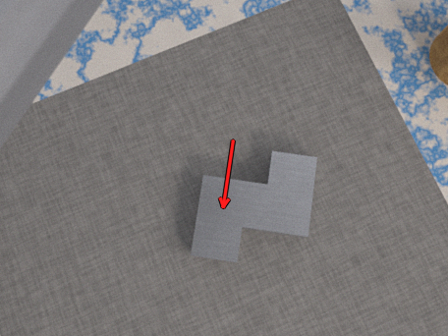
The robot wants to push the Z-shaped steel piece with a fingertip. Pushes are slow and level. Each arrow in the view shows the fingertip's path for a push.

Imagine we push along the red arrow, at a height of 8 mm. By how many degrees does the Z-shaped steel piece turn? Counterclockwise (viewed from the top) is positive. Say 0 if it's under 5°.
27
